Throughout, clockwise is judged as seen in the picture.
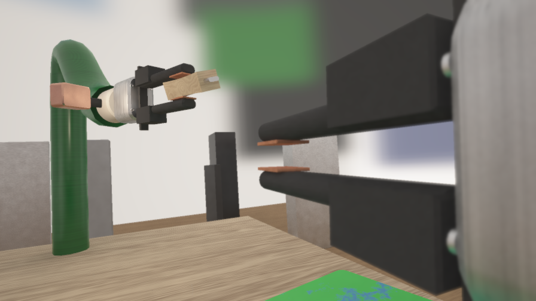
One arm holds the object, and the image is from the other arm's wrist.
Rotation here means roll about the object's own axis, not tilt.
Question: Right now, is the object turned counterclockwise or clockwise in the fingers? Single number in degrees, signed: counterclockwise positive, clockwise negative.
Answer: +18
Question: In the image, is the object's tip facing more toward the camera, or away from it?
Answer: toward
